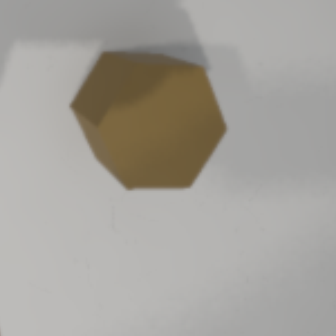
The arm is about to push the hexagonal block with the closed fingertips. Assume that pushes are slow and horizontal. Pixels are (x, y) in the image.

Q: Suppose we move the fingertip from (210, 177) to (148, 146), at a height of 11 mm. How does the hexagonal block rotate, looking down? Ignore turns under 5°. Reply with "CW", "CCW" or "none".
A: CW

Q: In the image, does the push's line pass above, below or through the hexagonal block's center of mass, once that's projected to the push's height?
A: Below it
